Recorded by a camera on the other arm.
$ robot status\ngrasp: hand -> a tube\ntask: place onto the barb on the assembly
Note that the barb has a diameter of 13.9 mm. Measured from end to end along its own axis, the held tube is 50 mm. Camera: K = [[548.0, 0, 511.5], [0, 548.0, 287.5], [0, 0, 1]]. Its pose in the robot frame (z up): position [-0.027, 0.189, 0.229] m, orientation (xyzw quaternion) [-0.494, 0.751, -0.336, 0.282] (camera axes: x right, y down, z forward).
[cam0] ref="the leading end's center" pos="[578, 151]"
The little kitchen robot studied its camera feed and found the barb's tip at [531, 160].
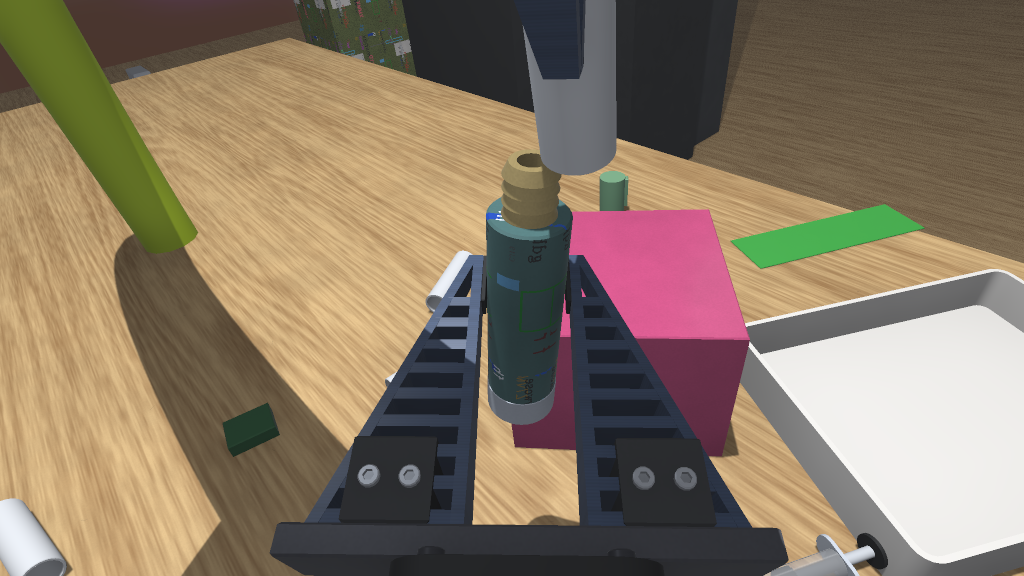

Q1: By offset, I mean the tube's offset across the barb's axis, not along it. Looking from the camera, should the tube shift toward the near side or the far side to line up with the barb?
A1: Far side

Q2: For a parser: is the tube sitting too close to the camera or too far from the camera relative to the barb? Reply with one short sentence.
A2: It is too close to the camera.

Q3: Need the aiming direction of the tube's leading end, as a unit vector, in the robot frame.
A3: [0.18, -0.13, -0.97]

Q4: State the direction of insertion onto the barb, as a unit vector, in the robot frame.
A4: [0.08, 0.09, -0.99]

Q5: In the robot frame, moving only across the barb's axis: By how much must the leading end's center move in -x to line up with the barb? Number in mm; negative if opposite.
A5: -5.3

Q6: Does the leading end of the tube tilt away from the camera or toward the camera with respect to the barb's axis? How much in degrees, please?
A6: 11° away

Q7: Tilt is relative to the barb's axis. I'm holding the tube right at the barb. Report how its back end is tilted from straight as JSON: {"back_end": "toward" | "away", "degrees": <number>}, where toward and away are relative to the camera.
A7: {"back_end": "toward", "degrees": 11}

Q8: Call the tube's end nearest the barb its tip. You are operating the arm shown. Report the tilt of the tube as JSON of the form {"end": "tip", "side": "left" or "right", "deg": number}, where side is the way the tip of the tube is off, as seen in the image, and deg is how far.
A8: {"end": "tip", "side": "right", "deg": 9}

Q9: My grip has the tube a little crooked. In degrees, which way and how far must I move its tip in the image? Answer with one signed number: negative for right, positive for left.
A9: 9°
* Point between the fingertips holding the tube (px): [574, 39]
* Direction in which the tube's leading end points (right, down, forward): [0.15, 0.63, 0.77]
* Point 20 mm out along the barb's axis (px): [536, 70]
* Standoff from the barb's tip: 3.2 mm
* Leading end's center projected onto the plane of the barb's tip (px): [576, 165]
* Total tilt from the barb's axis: 14°
